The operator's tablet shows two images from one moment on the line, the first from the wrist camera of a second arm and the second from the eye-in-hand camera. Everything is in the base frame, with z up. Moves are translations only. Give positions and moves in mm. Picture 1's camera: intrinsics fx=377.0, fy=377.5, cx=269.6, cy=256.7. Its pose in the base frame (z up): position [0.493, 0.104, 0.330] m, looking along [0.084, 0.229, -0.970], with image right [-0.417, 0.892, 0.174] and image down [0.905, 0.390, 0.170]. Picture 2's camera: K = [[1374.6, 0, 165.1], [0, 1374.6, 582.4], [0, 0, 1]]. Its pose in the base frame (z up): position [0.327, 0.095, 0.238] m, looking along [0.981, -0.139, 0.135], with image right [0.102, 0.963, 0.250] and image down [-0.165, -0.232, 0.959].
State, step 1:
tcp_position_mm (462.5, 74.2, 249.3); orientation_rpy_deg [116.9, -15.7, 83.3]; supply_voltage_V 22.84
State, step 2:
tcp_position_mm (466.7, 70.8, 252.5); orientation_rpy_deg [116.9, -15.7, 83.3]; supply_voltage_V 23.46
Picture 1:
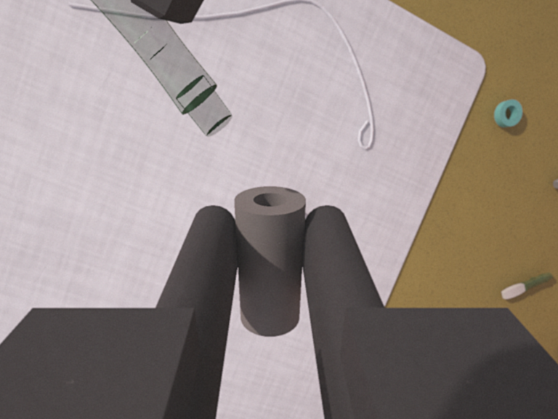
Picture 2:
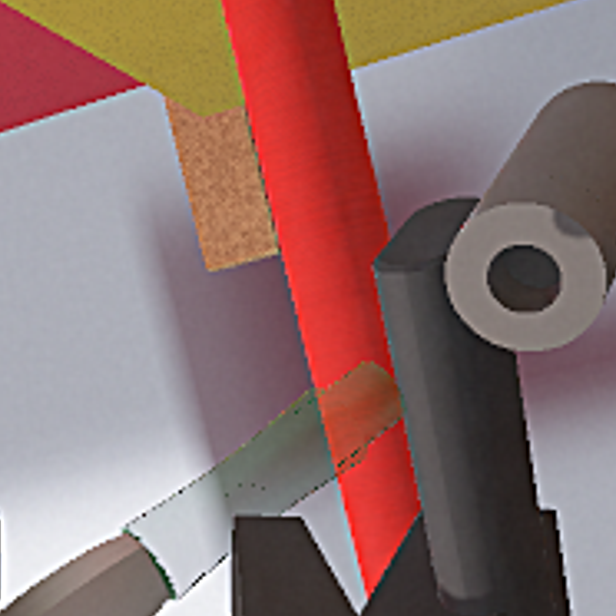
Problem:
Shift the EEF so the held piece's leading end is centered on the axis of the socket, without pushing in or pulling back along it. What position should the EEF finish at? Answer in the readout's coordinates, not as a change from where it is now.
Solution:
(460.9, 80.6, 251.8)
